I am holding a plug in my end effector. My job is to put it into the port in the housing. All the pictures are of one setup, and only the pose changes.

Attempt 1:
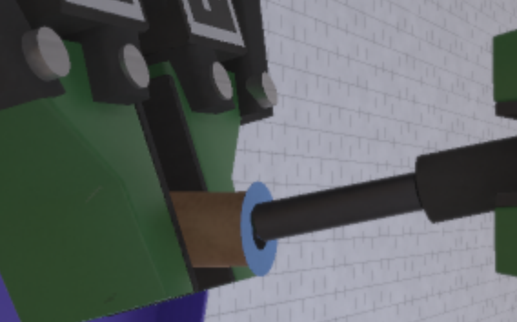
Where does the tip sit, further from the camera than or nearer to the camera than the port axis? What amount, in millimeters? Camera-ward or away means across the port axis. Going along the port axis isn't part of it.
10.7 mm nearer
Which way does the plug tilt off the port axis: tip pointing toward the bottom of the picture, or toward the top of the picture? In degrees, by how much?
10° down

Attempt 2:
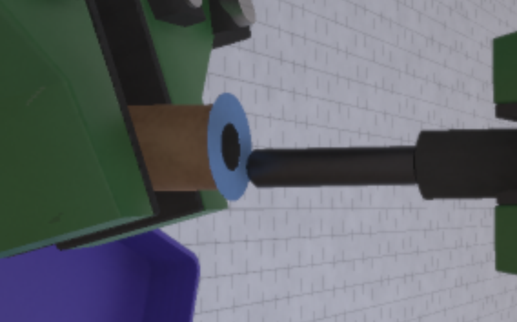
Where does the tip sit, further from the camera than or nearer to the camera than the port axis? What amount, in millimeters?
4.6 mm further
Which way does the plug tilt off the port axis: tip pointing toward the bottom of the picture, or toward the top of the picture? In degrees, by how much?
0°

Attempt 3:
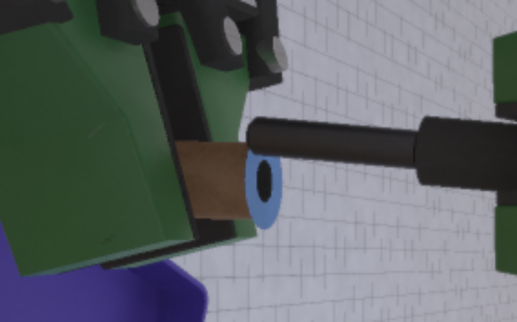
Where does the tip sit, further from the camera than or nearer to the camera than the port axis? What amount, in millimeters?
7.9 mm nearer
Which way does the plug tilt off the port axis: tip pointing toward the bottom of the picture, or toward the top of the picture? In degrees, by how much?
4° up

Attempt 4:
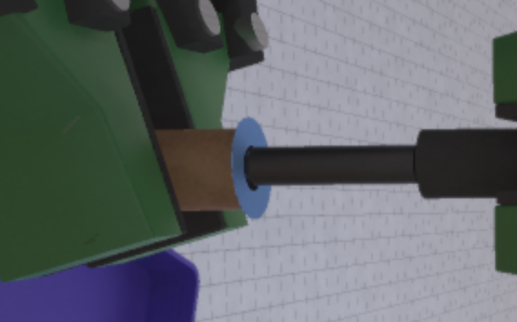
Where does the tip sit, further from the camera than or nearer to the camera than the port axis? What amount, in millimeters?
2.1 mm nearer
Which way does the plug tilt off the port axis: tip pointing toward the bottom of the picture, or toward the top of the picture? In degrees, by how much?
1° up

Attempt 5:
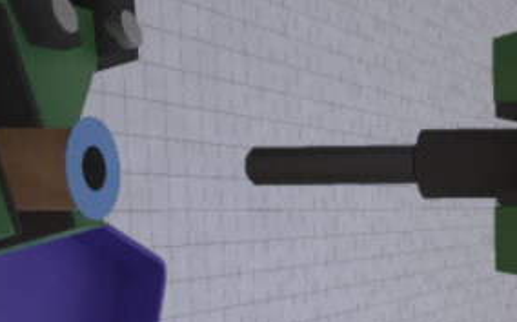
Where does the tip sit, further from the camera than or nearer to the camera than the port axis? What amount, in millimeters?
0.0 mm
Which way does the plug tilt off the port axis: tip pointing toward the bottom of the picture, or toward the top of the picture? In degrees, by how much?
0°

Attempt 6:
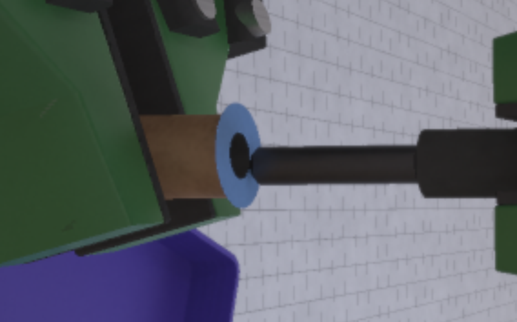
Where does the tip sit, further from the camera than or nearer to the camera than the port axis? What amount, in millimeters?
2.7 mm further
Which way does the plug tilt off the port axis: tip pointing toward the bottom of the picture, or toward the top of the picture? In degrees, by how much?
0°

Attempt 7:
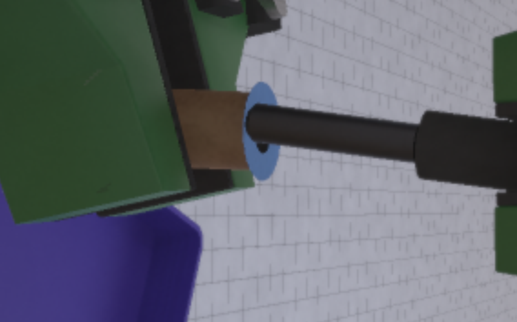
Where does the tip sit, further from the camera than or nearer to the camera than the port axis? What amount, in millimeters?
7.1 mm nearer
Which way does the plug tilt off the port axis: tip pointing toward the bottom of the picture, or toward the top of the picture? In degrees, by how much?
5° up

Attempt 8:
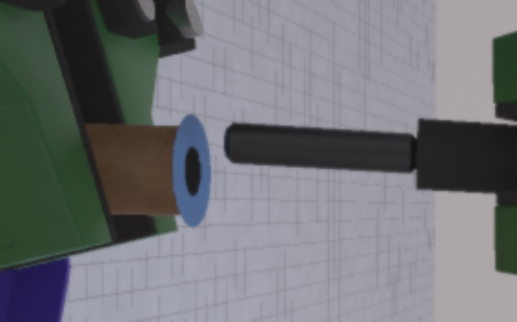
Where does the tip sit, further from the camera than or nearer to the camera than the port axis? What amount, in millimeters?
2.5 mm further
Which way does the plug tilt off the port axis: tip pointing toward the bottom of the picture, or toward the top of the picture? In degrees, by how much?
2° up
